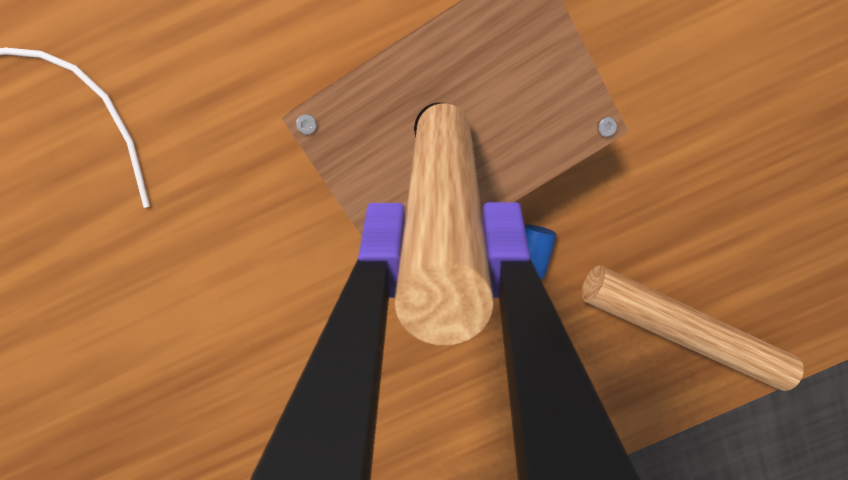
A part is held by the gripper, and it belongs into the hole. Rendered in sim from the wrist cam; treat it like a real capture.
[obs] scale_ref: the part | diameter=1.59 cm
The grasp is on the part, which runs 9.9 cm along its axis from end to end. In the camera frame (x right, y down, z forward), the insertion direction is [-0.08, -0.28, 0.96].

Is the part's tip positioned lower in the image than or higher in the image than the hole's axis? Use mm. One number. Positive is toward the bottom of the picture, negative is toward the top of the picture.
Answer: -0.9
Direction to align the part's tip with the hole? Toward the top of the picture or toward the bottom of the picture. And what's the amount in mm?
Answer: Down, 0.9 mm
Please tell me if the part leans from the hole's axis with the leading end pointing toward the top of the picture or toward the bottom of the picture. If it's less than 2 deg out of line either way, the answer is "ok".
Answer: Up
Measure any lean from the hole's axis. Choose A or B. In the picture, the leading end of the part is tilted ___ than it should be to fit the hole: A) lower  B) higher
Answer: B
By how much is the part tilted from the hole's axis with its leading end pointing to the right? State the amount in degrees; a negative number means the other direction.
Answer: 6
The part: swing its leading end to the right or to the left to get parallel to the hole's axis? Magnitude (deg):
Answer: Left, 6 deg
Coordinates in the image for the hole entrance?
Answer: [439, 128]
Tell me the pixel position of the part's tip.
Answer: [443, 129]
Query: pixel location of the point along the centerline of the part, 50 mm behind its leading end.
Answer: [443, 192]
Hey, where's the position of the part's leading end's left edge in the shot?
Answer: [417, 129]
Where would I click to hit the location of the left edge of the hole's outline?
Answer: [414, 128]
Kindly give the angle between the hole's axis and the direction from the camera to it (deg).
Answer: 9 deg
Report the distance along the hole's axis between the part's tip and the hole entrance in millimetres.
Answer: Can't tell exactly when looking along the axis: probably 0 to 20 mm. A side view would settle it.
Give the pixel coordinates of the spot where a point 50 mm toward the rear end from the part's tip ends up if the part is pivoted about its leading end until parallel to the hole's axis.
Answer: [468, 156]
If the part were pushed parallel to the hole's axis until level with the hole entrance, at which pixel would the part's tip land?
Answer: [439, 125]
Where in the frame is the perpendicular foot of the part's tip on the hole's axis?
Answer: [443, 132]
